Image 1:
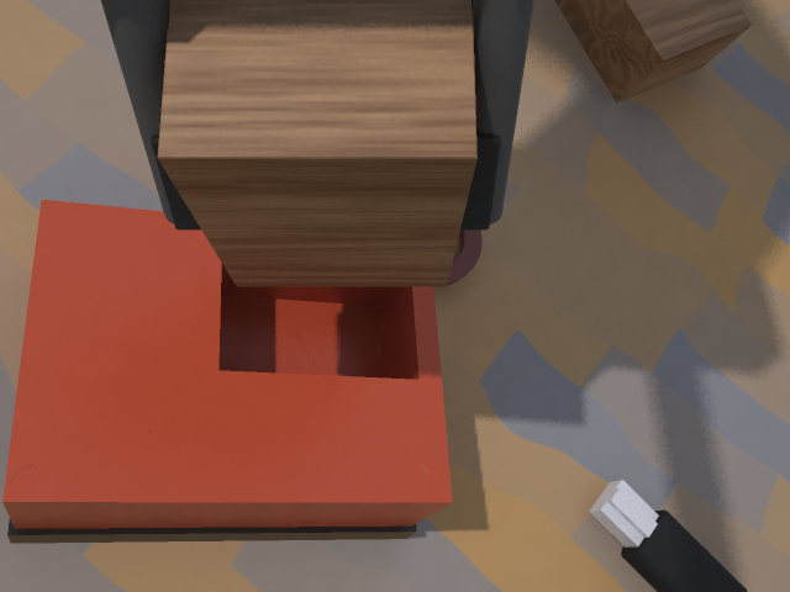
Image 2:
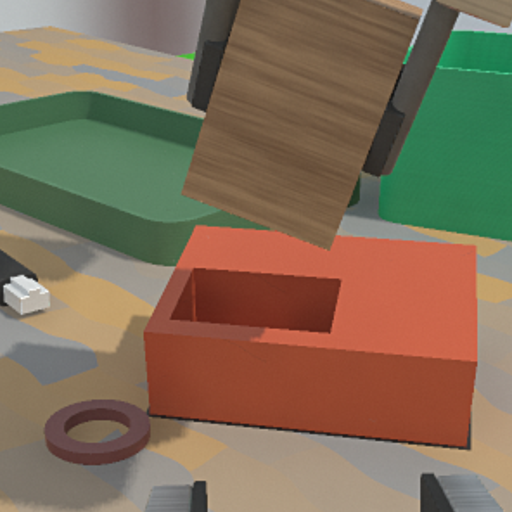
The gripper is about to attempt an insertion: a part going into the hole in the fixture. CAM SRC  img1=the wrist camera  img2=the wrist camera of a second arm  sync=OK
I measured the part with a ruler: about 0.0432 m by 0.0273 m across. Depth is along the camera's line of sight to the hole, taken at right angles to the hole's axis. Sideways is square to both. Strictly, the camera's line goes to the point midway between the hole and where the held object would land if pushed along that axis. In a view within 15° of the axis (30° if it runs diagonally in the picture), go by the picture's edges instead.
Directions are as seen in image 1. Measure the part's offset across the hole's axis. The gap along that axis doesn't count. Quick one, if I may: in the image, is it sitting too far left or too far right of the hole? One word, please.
left
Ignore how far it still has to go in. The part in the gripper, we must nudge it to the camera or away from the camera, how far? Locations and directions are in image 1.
To the camera, 4 mm.
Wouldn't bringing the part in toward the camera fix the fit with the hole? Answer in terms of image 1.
Yes
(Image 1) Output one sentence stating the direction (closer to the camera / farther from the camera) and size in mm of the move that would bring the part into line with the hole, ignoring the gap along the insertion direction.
Move it 4 mm closer to the camera.
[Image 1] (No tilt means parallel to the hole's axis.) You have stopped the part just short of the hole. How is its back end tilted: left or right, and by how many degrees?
Left, 11°
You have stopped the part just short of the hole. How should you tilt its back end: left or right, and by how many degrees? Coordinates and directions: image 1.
Right, 11°
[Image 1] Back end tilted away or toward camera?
toward
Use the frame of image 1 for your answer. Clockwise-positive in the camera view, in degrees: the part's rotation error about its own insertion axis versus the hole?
2°
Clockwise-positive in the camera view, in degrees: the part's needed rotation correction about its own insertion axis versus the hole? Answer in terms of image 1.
-2°
